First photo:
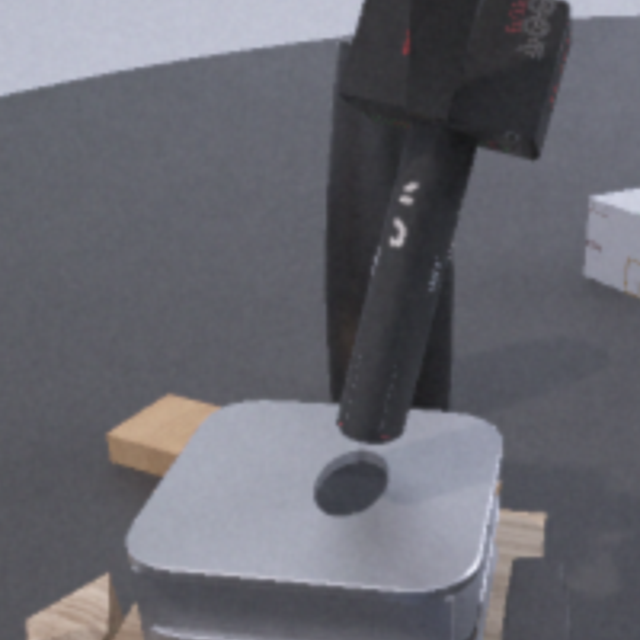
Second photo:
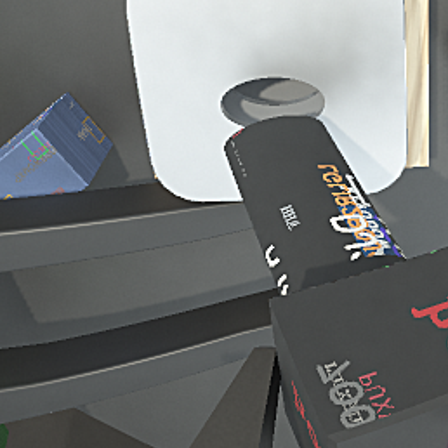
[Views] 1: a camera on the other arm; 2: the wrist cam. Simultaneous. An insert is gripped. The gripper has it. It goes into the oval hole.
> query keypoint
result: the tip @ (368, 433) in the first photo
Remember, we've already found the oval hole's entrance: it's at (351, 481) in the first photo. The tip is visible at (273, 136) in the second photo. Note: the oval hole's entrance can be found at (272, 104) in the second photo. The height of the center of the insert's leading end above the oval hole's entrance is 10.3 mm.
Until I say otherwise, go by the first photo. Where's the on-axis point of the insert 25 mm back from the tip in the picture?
(401, 302)

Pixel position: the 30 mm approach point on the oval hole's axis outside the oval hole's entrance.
(347, 335)

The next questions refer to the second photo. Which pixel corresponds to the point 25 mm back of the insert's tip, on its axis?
(308, 208)

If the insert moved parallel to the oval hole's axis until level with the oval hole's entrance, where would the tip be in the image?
(276, 117)

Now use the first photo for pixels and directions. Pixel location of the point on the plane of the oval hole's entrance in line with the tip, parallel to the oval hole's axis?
(369, 481)

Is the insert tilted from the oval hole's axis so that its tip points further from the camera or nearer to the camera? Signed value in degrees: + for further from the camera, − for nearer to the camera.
-16.4

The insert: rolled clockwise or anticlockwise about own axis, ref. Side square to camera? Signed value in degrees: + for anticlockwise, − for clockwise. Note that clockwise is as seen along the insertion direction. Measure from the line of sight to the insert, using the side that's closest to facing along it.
-7.8

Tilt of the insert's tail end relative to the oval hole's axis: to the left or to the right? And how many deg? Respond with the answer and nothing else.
14.8° right
